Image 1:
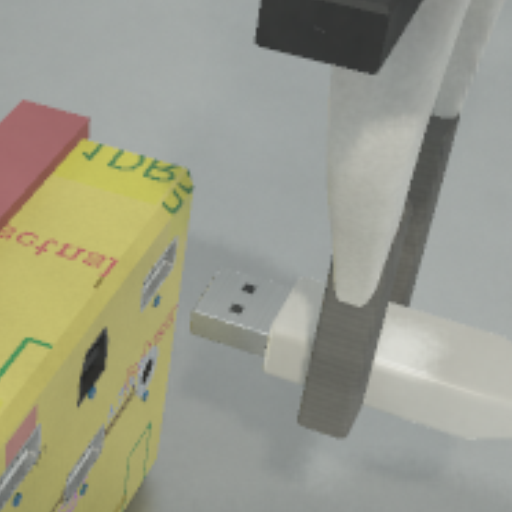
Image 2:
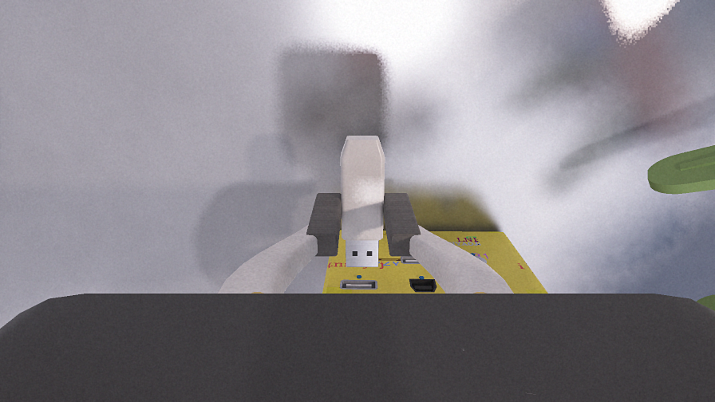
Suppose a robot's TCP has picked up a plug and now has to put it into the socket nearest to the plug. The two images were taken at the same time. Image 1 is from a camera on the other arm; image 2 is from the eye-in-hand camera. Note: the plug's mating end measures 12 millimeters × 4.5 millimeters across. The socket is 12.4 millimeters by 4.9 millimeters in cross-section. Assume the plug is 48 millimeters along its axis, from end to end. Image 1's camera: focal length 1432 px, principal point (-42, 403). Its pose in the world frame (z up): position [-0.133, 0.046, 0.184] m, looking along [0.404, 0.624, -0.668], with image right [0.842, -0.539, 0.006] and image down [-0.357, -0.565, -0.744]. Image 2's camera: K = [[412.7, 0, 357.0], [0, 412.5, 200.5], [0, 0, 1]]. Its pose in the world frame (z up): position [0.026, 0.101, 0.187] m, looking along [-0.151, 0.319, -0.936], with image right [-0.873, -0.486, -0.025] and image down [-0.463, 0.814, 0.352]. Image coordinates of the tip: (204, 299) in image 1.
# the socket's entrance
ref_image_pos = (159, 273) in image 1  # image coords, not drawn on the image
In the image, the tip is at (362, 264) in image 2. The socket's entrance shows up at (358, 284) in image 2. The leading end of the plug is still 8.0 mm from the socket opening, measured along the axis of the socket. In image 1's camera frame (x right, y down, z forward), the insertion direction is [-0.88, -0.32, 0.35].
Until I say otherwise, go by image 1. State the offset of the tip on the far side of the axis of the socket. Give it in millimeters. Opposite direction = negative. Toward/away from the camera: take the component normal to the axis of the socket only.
-0.2

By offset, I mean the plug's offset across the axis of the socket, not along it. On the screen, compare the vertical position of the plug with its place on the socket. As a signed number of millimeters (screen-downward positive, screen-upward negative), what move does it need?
-1.7 mm

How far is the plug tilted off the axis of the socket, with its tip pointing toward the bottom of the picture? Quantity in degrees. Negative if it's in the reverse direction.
0
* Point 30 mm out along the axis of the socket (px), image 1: (351, 333)
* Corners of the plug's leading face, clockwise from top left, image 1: (220, 265), (217, 288), (188, 333), (191, 310)
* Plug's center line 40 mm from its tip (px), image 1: (473, 383)
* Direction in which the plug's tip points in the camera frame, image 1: [-0.88, -0.32, 0.35]
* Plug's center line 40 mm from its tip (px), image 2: (362, 160)
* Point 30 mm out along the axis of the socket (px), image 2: (358, 210)
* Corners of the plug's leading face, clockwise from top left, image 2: (346, 261), (377, 261), (378, 267), (345, 267)
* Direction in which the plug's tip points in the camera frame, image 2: [0.00, 0.94, 0.35]
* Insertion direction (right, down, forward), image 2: [0.00, 0.94, 0.35]
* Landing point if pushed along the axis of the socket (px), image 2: (362, 283)
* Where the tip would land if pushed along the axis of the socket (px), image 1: (155, 283)

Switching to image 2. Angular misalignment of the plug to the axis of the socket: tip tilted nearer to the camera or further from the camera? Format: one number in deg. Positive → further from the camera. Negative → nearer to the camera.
0

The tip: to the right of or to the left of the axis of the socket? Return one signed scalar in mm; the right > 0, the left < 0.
+1.2

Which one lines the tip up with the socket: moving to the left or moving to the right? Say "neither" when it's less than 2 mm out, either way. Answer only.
neither
